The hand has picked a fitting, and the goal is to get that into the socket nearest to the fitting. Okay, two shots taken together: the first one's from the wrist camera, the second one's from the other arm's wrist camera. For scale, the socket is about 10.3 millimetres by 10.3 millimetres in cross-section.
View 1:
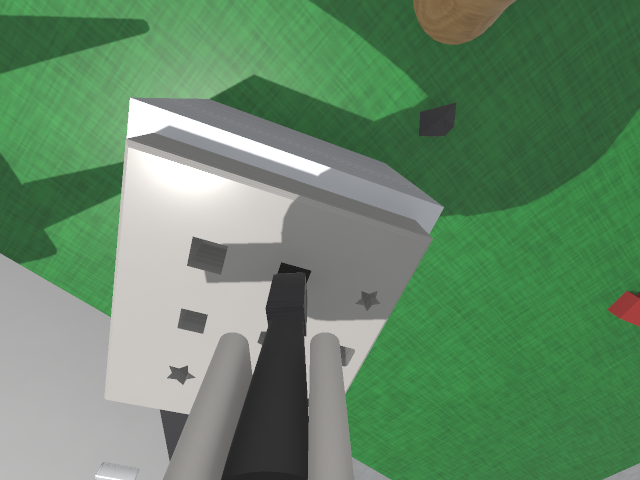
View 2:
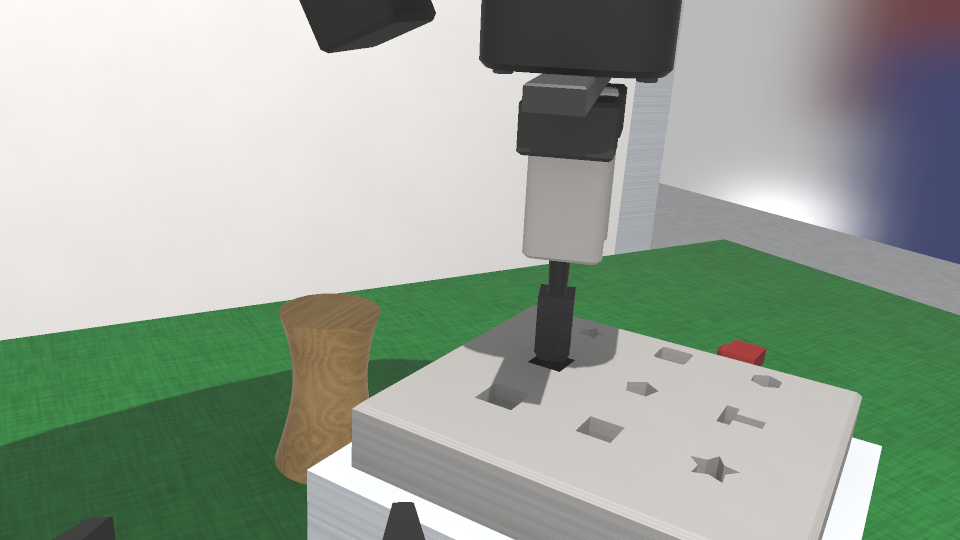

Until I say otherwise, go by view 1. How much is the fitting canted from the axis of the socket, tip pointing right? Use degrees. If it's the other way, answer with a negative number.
+2
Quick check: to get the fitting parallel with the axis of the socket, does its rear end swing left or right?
right
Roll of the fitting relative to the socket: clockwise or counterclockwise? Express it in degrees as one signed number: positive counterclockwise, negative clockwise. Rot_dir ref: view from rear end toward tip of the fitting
+23
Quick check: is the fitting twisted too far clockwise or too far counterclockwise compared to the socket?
counterclockwise
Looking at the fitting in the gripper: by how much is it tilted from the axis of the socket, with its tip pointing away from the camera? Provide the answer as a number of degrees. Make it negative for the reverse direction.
+1
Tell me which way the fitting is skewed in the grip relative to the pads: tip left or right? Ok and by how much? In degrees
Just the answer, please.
0°
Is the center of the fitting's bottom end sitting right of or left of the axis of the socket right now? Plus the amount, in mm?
0.0 mm
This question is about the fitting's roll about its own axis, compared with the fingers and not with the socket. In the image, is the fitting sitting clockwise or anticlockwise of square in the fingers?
anticlockwise
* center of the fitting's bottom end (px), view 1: (291, 281)
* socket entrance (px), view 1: (291, 279)
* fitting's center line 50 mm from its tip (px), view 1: (271, 438)
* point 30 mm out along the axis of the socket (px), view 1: (288, 347)
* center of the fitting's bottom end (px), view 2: (552, 355)
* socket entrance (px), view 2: (551, 361)
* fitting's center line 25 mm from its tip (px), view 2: (558, 274)
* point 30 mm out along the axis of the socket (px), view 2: (561, 262)
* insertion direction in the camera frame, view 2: [-0.06, 0.95, 0.32]
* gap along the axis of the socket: 1.6 mm
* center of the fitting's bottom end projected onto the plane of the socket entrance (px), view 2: (551, 361)
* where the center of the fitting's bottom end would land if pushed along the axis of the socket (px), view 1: (291, 279)
